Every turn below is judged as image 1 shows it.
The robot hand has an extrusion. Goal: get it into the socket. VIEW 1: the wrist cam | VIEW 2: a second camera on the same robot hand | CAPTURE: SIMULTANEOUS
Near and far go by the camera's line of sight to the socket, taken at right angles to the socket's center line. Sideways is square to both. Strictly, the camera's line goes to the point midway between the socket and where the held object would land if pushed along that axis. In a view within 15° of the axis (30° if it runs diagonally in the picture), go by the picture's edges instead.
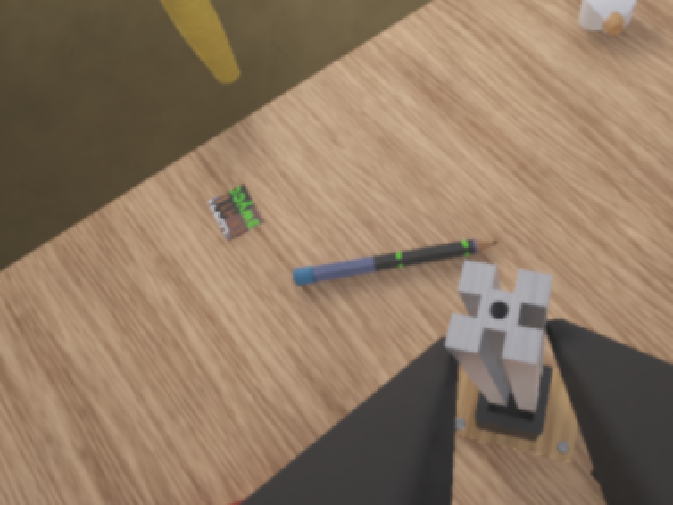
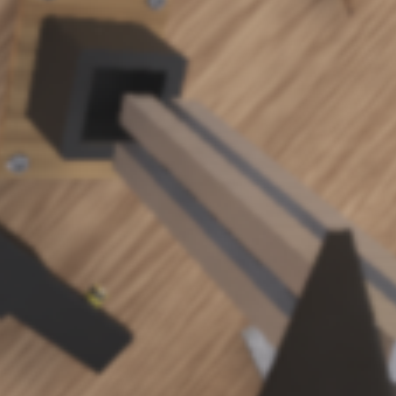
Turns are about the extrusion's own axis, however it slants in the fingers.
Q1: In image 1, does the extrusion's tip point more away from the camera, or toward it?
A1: away
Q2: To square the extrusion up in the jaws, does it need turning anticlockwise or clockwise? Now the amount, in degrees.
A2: anticlockwise, 20°
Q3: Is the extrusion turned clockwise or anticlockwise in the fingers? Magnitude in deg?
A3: clockwise, 20°
